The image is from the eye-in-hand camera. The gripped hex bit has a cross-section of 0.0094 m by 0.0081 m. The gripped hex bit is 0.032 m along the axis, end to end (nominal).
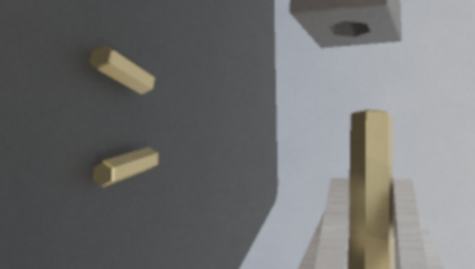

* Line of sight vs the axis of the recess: 68 deg
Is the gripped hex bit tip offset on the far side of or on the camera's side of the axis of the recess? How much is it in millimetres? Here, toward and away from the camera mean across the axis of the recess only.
Far side, 2.5 mm
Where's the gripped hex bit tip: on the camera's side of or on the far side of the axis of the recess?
Far side
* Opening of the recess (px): (349, 29)
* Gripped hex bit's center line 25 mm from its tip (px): (371, 240)
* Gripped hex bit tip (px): (371, 113)
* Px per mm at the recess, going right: 4.6
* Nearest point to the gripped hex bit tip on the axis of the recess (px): (349, 111)
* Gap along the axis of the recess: 18.2 mm
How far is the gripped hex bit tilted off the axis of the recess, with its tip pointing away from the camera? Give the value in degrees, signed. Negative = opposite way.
0
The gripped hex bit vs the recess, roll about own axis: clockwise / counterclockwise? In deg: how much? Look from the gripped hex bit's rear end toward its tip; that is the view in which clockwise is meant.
Counterclockwise, 2 deg
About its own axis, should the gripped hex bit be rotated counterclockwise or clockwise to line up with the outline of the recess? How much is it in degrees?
Clockwise, 2 deg
